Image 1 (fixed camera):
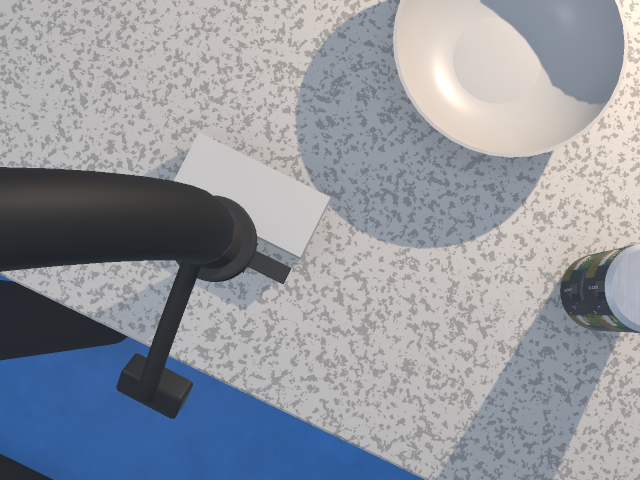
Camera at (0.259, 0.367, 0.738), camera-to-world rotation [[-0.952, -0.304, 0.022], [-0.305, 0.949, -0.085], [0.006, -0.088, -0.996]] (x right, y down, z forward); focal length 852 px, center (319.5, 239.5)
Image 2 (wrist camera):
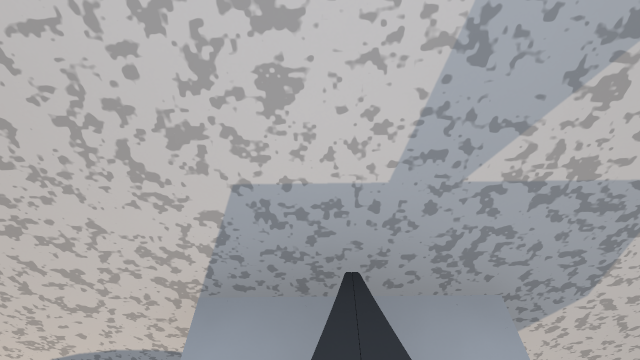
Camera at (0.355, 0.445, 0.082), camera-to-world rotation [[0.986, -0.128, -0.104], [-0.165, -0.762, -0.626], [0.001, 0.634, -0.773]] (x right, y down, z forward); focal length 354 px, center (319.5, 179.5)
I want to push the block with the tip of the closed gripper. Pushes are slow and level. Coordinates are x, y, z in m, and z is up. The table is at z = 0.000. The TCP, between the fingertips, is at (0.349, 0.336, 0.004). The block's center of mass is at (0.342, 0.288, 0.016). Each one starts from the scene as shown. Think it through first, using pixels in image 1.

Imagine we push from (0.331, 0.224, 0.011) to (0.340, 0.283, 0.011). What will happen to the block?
Center of mass: (250, 196)
Path: (285, 131) to (254, 192)
Looking along the push, its line passes 0.001 m left of the center of mass.
That leaves almost no lever to turn it.
Answer: It slides along with almost no turn.

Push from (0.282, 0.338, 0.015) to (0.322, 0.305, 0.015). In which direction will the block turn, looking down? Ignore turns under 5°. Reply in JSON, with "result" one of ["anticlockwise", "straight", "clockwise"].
Center of mass: (250, 196)
Path: (298, 274) to (266, 222)
The line of the push goes through the center of mass.
The fingertip meets that side 58° from head-on, so it slides along it, and the force ends up right of the center of mass.
That turns it counterclockwise.
Answer: {"result": "anticlockwise"}

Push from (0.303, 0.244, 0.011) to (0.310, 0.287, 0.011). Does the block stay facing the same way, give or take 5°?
Center of mass: (250, 196)
Path: (309, 162) to (286, 207)
Looking along the push, its line passes 0.031 m left of the center of mass.
Pushing on the left turns it clockwise.
Answer: No

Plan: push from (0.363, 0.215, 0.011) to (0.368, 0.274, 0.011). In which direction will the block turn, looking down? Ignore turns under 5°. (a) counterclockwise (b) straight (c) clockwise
Center of mass: (250, 196)
Path: (253, 110) to (227, 173)
Looking along the push, its line passes 0.027 m right of the center of mass.
Pushing on the right turns it counterclockwise.
Answer: a

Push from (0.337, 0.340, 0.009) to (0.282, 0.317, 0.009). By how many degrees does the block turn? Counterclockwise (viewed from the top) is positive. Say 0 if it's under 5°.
Center of mass: (250, 196)
Path: (238, 257) to (306, 251)
Looking along the push, its line passes 0.050 m right of the center of mass.
Pushing on the right turns it counterclockwise.
Answer: 10
